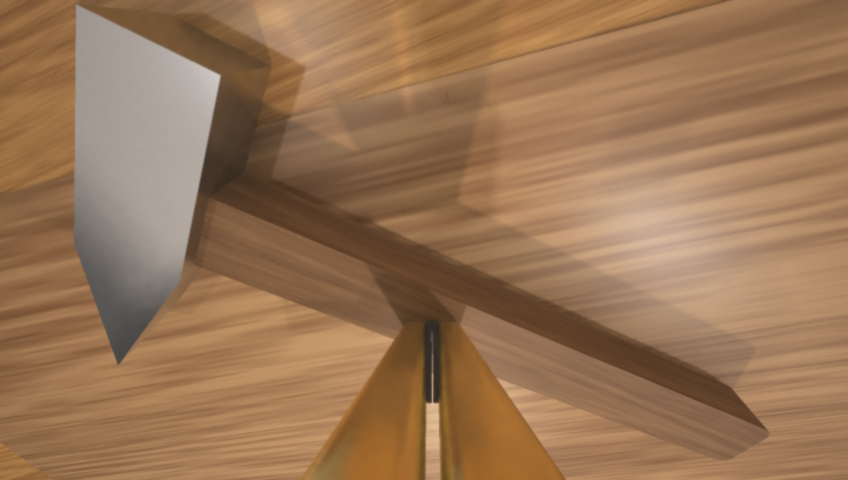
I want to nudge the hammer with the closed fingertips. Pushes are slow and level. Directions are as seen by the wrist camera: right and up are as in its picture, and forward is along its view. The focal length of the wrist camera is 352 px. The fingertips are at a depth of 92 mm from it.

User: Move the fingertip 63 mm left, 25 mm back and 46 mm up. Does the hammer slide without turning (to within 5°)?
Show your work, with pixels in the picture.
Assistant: The push goes from (432, 328) to (100, 120).
In the picture, it goes mostly left.
The center of mass is at (222, 215). Projected to the push's height, it's at (208, 227).
The push's line passes above the center of mass.
Pushing left, above the center of mass, turns it counterclockwise.
Answer: No

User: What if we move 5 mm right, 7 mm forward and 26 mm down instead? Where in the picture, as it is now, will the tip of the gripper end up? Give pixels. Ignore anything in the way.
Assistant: (448, 413)

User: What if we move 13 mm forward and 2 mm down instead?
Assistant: (431, 326)

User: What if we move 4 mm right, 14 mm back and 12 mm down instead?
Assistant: (452, 397)
